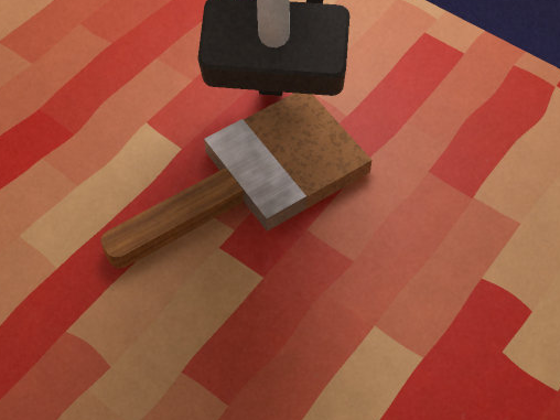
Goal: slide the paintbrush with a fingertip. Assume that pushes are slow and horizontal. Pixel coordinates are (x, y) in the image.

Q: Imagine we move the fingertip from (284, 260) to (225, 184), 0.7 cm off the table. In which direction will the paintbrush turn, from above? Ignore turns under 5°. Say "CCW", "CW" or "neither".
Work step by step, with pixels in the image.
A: In the image, it goes mostly up.
The center of mass is at (252, 174).
The push's line passes left of the center of mass.
Pushing up, left of the center of mass, turns it clockwise.
Answer: CW
